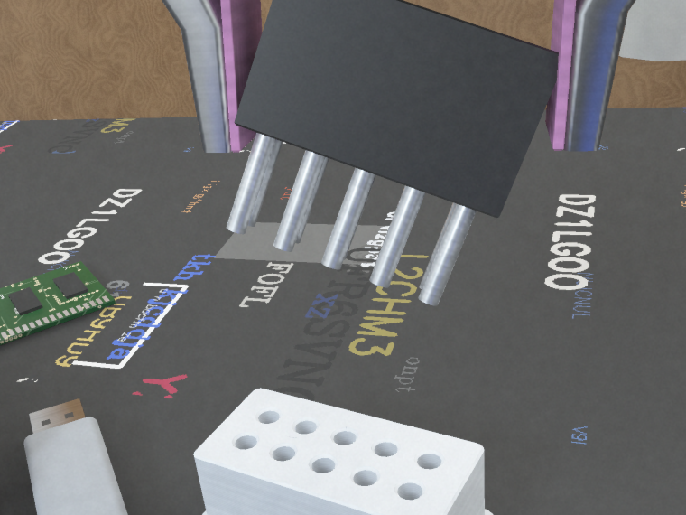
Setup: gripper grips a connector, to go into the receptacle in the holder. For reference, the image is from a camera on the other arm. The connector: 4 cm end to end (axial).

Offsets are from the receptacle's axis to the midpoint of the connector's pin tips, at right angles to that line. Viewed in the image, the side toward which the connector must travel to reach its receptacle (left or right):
Left
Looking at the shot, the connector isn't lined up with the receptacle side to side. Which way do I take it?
Left
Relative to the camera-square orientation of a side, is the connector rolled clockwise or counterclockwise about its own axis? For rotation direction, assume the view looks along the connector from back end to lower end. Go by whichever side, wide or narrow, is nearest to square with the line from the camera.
Clockwise
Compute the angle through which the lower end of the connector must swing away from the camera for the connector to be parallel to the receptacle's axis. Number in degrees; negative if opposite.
13
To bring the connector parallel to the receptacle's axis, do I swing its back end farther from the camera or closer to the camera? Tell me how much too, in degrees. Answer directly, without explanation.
13° closer
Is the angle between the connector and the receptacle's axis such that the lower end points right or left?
Left
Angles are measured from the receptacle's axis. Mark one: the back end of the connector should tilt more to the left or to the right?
left
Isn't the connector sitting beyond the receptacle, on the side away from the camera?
Yes
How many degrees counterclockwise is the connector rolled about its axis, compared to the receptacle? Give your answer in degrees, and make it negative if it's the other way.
19
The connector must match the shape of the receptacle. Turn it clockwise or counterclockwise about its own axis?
Clockwise
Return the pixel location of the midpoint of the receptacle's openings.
(334, 449)
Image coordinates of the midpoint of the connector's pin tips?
(333, 260)
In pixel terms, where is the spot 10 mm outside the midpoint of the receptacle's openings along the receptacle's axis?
(328, 403)
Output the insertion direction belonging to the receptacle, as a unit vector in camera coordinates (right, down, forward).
[0.14, 0.85, 0.51]
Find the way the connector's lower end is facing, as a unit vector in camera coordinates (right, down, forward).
[-0.31, 0.90, 0.30]
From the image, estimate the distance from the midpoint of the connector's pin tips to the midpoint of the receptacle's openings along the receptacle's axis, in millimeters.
33.8
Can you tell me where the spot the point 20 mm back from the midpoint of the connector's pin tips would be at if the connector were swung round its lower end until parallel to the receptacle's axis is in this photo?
(321, 142)
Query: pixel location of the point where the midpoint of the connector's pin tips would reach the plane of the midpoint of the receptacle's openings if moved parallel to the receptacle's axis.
(350, 427)
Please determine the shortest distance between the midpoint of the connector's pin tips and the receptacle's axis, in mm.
6.6
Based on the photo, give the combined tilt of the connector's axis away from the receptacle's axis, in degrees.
29
